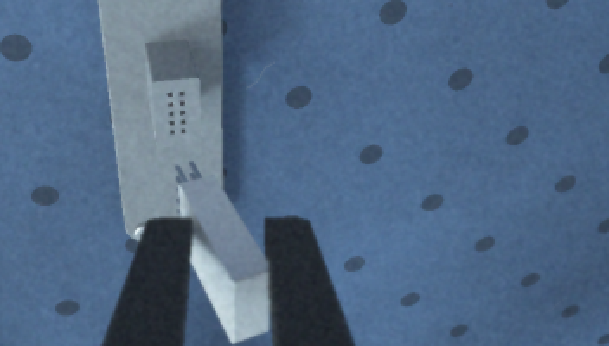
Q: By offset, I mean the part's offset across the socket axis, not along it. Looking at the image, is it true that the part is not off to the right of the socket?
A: Yes
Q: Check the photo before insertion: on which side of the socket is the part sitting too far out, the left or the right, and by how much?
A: The left, 1.7 mm
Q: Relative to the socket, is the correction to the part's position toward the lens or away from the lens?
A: Away from the lens
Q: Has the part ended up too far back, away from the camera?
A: No
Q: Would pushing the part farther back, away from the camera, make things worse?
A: No
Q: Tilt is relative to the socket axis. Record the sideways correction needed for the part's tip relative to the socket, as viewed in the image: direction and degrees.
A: Right, 11.6°
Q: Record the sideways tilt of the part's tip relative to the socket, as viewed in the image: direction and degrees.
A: Left, 11.6°
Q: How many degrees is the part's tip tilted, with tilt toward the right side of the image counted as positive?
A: -11.6°
